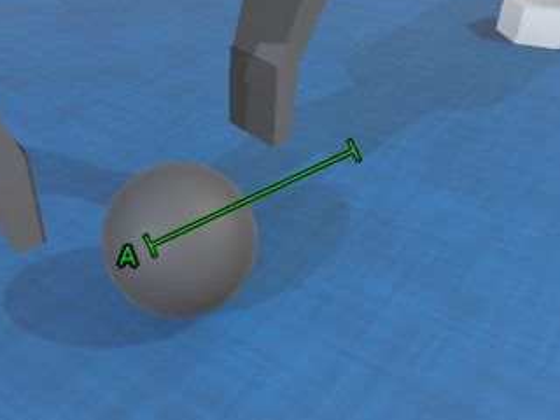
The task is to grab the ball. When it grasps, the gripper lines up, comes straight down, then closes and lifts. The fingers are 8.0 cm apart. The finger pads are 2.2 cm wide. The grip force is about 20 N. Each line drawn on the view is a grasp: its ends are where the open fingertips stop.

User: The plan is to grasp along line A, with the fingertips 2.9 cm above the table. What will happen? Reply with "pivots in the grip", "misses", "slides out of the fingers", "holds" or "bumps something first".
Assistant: bumps something first
